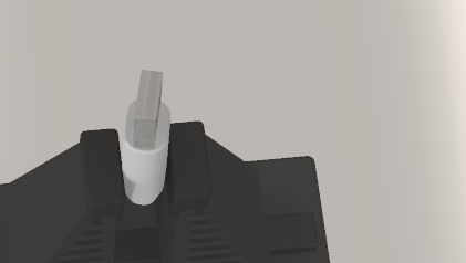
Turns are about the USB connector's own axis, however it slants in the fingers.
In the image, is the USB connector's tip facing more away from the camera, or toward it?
toward
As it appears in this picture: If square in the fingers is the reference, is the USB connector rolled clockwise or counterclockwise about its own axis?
clockwise
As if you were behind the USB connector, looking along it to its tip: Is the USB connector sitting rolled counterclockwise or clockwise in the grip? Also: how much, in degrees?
counterclockwise, 14 degrees
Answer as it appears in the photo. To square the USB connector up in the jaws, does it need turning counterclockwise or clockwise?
counterclockwise
